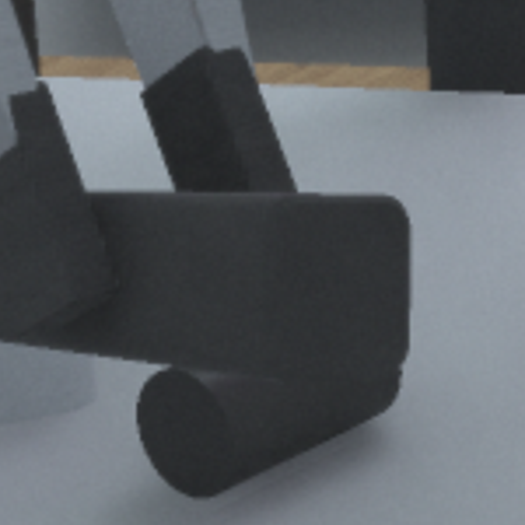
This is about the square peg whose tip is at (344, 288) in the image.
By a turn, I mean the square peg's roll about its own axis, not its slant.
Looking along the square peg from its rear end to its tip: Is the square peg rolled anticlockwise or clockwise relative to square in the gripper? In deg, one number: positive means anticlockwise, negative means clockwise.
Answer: 12

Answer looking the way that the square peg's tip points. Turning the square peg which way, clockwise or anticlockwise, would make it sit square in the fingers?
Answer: Clockwise
